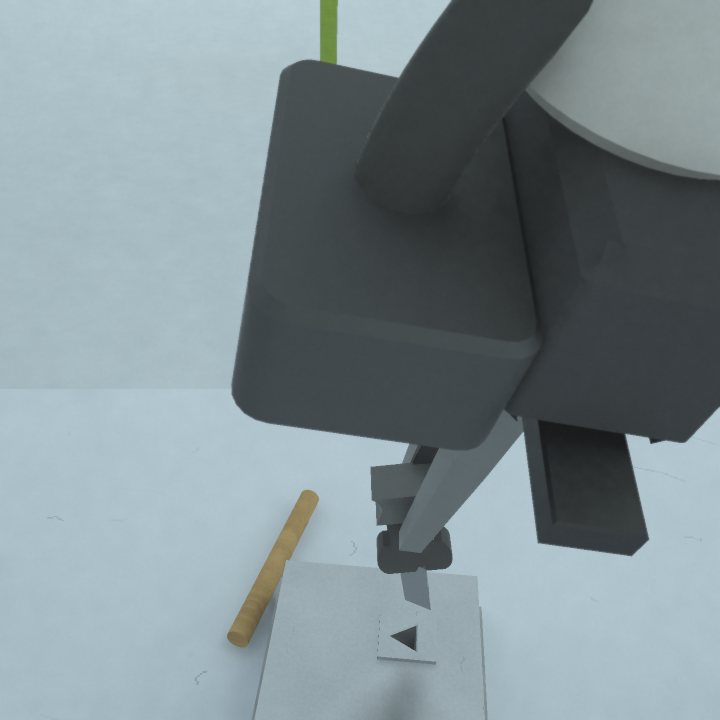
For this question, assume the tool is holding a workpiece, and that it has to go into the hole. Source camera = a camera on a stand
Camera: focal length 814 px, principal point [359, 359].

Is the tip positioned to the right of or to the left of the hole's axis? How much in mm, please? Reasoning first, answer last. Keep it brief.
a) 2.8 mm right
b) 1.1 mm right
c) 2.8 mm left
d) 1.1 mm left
Tip at [421, 598], hole at [407, 636]
Gap along the axis ≈ 18.0 mm
Pushed straight in, it lands at [416, 637]
Its miss has a component of 9.4 px right
Scale that way ≈ 3.32 px/mm
Offset = 9.4 / 3.32 = 2.8 mm
Answer: a
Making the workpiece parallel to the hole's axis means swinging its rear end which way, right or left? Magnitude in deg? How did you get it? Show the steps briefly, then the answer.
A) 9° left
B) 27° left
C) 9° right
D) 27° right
Tip at [421, 598]
50 mm back along its center line: [404, 486]
If it were straight, that would be at [436, 470]
The difference has a component of 29.9 px left
At about 3.98 px/mm, that's 29.9 / 3.98 = 7.5 mm
Its rear end leans asin(7.5 / 50) = 9° that way, so its tip points right
Answer: C
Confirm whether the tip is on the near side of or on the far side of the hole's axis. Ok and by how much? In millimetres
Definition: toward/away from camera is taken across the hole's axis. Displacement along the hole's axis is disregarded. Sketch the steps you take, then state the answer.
Tip at [421, 598], hole at [407, 636]
Gap along the axis ≈ 18.0 mm
Pushed straight in, it lands at [416, 637]
Its miss has a component of 0.0 px to the near side
Scale that way ≈ 2.78 px/mm
Offset = 0.0 / 2.78 = 0.0 mm
Answer: 0.0 mm
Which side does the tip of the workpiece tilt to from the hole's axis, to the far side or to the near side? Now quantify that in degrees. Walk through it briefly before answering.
Tip at [421, 598]
50 mm back along its center line: [404, 486]
If it were straight, that would be at [436, 470]
The difference has a component of 17.3 px to the near side
At about 2.7 px/mm, that's 17.3 / 2.7 = 6.4 mm
Its rear end leans asin(6.4 / 50) = 7° that way, so its tip points to the far side
Answer: far side, 7°
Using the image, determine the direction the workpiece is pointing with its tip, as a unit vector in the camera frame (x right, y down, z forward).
[0.13, 0.75, 0.65]
